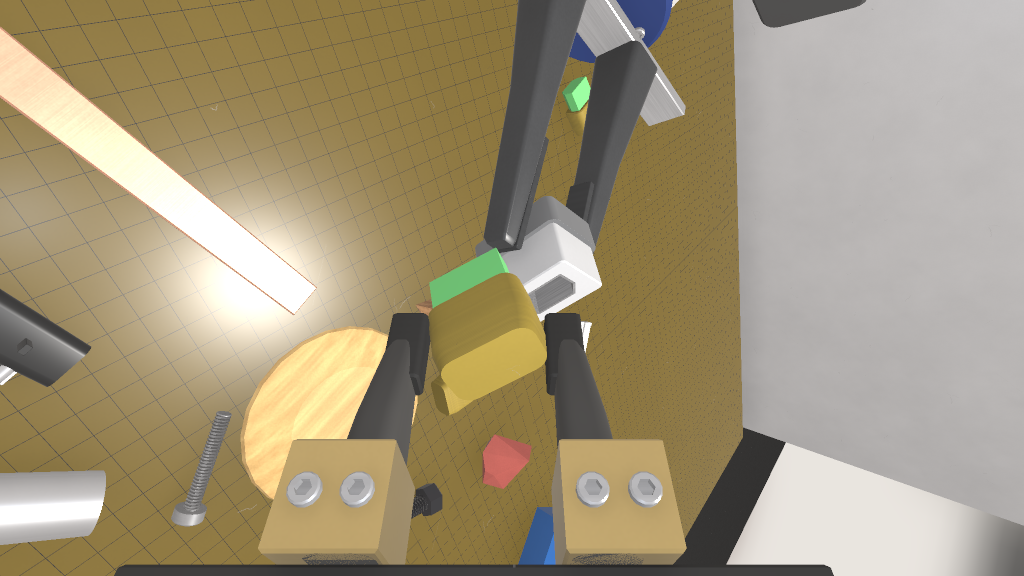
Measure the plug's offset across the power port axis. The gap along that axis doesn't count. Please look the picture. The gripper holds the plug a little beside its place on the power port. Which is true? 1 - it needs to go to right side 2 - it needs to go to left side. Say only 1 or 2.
1
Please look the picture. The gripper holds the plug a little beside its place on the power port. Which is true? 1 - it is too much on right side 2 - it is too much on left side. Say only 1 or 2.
2
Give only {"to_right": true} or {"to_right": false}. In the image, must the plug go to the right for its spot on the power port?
{"to_right": true}
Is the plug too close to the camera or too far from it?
Too close
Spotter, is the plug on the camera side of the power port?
Yes
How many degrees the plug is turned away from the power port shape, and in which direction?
21° clockwise
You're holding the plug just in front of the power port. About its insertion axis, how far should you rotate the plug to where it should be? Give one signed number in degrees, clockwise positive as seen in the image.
-21°
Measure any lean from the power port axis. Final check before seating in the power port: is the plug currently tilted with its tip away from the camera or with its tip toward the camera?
It is tilted with its tip 20° away from the camera.
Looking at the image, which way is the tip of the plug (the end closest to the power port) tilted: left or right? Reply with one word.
left
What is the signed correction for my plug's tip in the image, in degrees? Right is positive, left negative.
6°
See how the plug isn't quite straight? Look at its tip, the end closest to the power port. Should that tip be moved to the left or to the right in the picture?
Right
